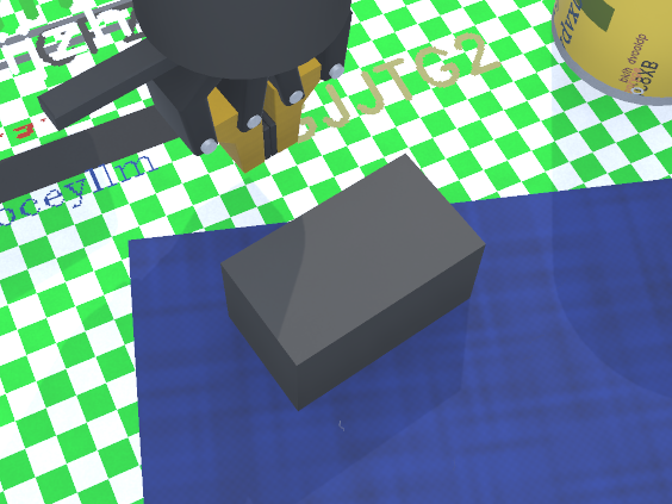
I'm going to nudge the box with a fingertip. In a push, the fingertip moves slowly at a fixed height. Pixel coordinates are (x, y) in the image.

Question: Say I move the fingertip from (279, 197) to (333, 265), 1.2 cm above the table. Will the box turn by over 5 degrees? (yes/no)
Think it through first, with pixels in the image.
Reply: In the image, it goes mostly down.
The center of mass is at (352, 281). Projected to the push's height, it's at (351, 289).
The push's line passes through the center of mass.
Pushing down, through the center of mass, slides it with almost no turn.
Answer: no
